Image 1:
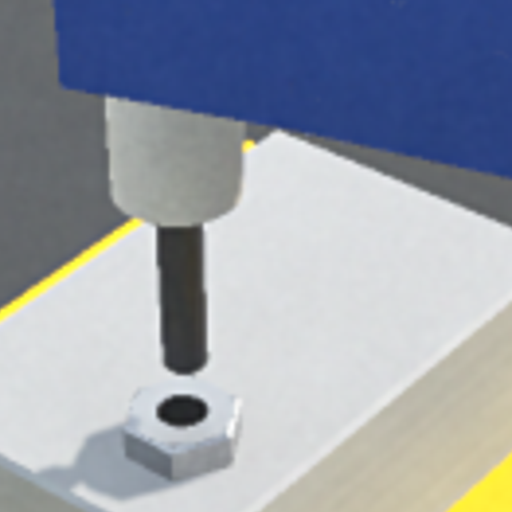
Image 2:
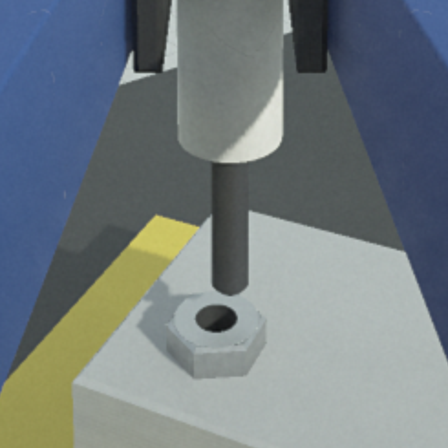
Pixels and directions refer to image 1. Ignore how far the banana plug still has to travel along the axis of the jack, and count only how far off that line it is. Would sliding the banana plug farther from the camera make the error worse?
Yes

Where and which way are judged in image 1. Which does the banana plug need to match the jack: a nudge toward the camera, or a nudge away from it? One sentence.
It needs a nudge toward the camera.

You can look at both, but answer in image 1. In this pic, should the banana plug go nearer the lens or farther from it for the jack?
Nearer
